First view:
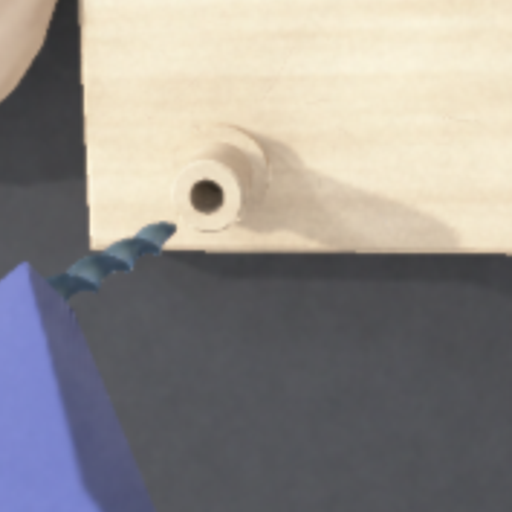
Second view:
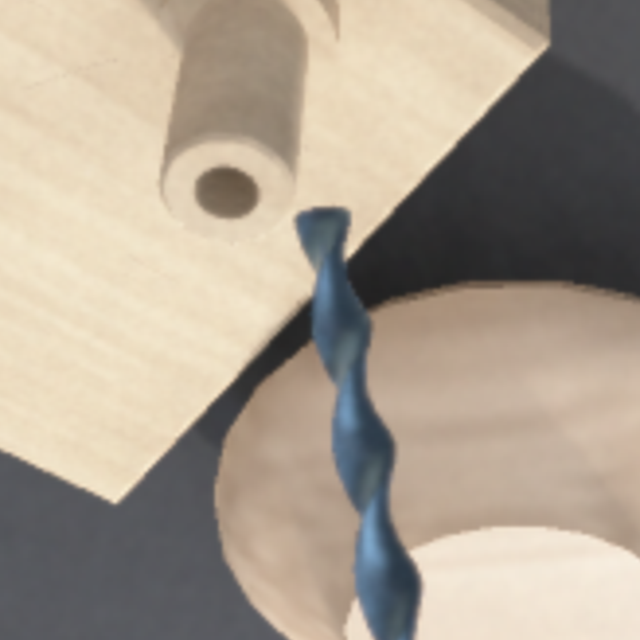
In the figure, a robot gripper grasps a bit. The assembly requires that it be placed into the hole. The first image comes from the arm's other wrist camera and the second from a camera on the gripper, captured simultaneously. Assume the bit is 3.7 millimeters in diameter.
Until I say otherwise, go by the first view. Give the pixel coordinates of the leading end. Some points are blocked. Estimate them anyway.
[165, 233]

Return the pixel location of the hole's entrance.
[206, 196]

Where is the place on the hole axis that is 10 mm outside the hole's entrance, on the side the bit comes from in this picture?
[197, 212]

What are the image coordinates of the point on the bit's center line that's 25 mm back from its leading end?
[80, 280]

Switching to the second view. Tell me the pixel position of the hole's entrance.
[226, 193]

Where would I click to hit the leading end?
[322, 215]

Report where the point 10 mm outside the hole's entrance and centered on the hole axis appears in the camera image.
[212, 294]

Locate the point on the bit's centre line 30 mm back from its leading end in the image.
[394, 613]

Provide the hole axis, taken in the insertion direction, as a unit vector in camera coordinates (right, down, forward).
[0.00, -0.74, 0.67]

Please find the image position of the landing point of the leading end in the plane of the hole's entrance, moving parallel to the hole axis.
[324, 192]

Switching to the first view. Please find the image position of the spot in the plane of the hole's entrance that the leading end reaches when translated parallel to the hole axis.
[167, 229]

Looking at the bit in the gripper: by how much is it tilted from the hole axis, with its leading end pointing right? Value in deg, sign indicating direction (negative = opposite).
12.5

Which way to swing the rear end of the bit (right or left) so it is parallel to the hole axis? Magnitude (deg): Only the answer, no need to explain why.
Right, 12.5 degrees

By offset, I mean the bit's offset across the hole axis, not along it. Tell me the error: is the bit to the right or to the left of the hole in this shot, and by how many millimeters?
To the left, 4.8 millimeters

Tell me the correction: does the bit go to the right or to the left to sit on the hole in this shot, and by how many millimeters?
To the right, 4.8 millimeters

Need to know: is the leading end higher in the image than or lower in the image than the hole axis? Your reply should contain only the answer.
Lower

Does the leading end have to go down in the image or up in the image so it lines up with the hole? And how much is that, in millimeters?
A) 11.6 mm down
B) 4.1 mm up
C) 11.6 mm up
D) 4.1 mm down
B

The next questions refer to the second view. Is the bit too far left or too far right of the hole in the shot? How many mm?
Right, 6.2 mm
